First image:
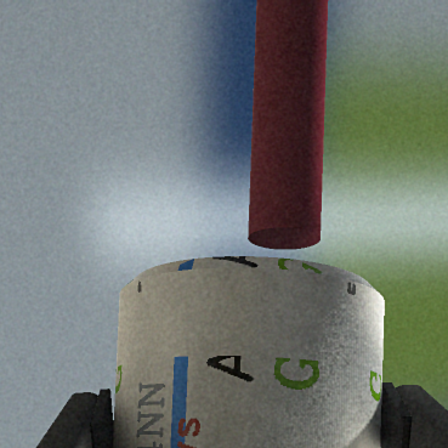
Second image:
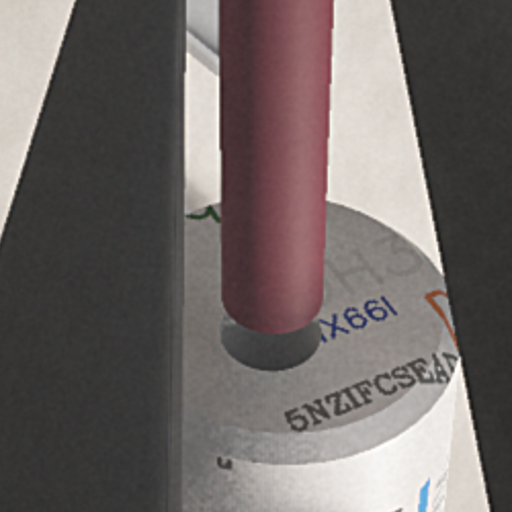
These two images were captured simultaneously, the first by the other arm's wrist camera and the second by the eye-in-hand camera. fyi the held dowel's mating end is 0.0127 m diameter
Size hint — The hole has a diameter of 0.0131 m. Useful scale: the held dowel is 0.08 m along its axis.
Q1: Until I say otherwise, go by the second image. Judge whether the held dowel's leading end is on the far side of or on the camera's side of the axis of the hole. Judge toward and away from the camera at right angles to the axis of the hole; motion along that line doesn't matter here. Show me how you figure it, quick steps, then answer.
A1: The second image: tip at (272, 295), hole at (270, 331)
The first image: tip at (284, 239), hole at (273, 284)
Let g be the gap along the axis, d the offset away from the second image's camera, and s the offset to the right in the second image
s ≈ 0.1 mm
In the second image it looks 4.3 mm out along the axis: 0.7 g + 0.72 d = 4.3
In the first image it looks 7.9 mm out along the axis: 0.97 g - 0.12 d - 0.21 s = 7.9
Solving: g = 7.9 mm, d = -1.8 mm
So: camera's side
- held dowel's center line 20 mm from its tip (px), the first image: (287, 127)
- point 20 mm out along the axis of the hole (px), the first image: (277, 173)
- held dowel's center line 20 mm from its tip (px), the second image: (273, 167)
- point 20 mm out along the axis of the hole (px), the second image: (272, 210)
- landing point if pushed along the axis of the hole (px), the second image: (271, 341)
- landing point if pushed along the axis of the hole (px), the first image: (282, 283)
